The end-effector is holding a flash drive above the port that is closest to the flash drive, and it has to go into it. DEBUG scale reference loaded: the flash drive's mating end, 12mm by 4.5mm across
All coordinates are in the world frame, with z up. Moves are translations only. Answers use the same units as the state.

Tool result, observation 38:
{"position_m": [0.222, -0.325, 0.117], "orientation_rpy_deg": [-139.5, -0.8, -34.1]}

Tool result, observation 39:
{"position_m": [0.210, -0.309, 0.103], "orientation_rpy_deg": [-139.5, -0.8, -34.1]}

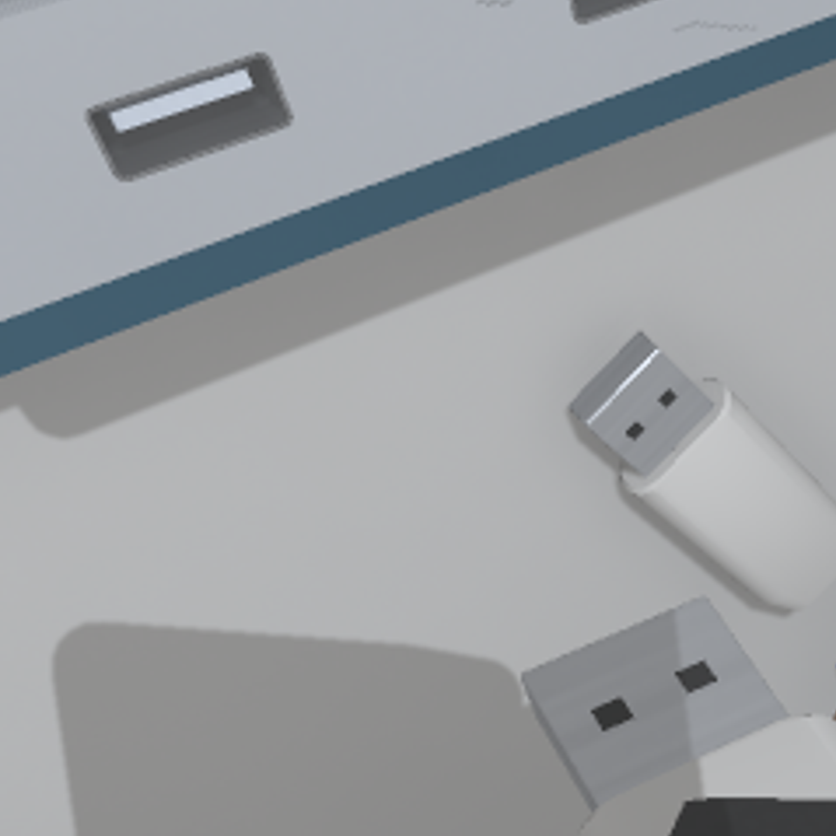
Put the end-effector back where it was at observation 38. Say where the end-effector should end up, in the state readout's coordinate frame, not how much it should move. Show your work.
Now at [0.210, -0.309, 0.103]
Move by [0.012, -0.016, 0.014]
x: 0.210 + 0.012 = 0.222
y: -0.309 - 0.016 = -0.325
z: 0.103 + 0.014 = 0.117
=> [0.222, -0.325, 0.117]

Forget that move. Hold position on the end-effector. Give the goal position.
[0.210, -0.309, 0.103]
